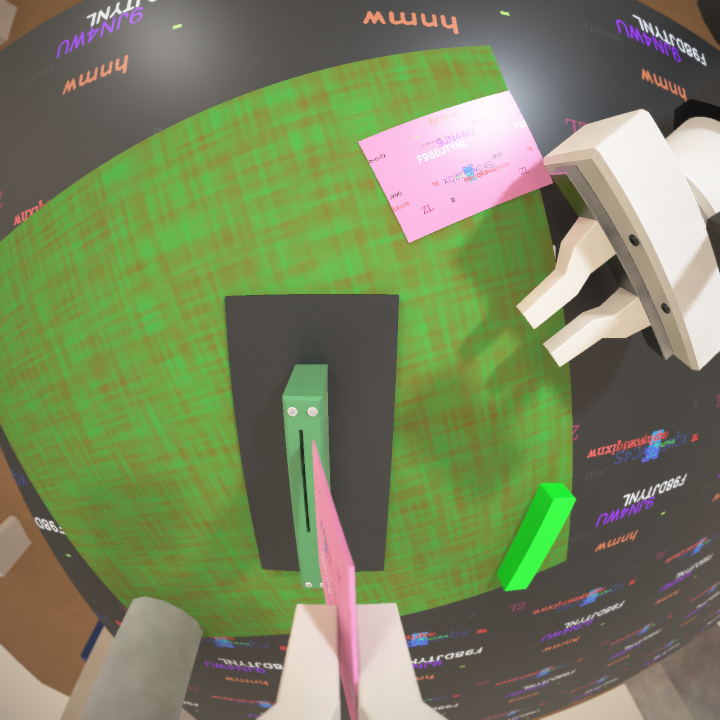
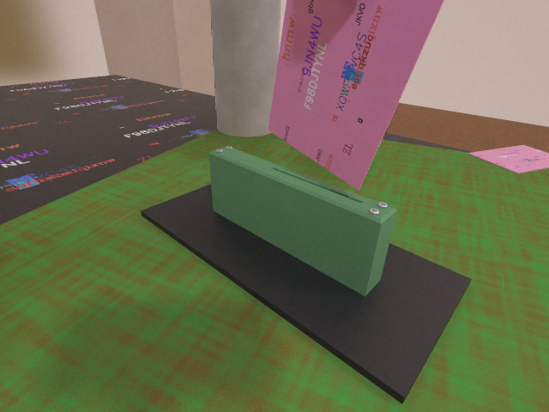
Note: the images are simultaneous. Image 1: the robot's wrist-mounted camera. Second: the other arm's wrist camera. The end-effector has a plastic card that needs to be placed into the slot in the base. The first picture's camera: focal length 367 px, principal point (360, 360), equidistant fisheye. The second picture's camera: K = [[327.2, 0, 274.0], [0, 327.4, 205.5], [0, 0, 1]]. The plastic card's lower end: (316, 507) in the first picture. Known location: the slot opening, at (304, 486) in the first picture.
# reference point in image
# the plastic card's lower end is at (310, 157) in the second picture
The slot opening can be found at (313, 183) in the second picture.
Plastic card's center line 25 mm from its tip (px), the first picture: (322, 537)
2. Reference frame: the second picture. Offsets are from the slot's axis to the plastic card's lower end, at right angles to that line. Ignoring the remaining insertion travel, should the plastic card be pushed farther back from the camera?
Yes.
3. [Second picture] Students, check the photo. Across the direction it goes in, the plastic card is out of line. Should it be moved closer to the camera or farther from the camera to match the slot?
Farther
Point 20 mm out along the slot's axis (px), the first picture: (300, 517)
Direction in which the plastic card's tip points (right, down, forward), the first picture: [-0.19, -0.01, 0.98]
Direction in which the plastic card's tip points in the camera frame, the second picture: [-0.14, 0.68, 0.72]
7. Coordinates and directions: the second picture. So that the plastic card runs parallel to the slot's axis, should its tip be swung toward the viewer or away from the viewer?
Toward
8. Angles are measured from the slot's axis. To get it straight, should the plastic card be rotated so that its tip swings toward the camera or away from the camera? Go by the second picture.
Toward the camera
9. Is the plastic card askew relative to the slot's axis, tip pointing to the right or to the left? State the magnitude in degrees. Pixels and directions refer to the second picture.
8° left
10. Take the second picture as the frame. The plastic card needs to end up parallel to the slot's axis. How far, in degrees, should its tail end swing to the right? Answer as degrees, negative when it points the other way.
-8
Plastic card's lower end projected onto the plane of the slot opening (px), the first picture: (318, 484)
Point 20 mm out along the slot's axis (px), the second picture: (316, 144)
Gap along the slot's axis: 15.3 mm
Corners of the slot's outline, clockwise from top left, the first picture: (299, 432), (302, 432), (309, 531), (306, 531)
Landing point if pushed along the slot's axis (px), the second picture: (307, 187)
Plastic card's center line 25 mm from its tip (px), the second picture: (323, 109)
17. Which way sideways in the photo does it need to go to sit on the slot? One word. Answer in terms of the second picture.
right
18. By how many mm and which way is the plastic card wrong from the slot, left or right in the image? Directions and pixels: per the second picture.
2.3 mm left
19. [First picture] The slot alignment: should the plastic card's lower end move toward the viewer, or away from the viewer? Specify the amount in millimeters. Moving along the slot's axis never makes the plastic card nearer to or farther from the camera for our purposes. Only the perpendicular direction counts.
2.3 mm away
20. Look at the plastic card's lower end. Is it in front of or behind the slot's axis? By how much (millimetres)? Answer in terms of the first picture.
2.3 mm in front
